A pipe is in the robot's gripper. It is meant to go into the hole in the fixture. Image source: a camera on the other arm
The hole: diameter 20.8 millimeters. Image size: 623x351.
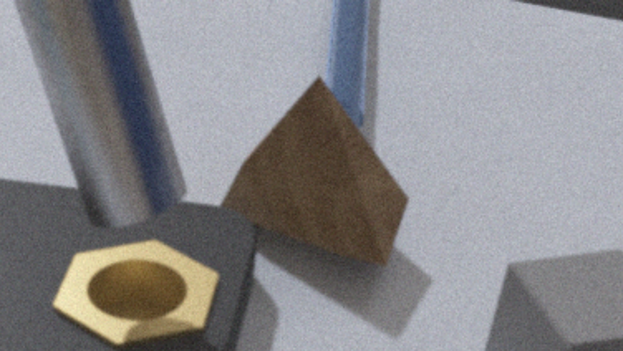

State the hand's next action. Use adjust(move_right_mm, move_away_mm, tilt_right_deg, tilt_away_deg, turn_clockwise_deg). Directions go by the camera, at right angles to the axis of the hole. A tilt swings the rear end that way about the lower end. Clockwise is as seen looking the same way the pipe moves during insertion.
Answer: adjust(0.1, 0.2, 18, -15, 0)
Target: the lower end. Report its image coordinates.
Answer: (138, 205)
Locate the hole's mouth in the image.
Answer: (136, 289)
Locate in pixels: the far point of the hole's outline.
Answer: (137, 259)
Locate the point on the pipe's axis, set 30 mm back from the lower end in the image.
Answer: (89, 54)
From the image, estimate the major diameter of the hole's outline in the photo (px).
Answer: 101 px
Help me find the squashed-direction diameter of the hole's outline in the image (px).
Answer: 61 px
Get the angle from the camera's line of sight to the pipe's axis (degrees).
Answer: 72°
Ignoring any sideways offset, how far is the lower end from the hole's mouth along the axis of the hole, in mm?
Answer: 20 mm
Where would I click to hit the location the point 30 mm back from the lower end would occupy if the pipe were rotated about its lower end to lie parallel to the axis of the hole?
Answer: (140, 61)
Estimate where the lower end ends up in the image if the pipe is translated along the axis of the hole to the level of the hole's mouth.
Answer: (136, 289)
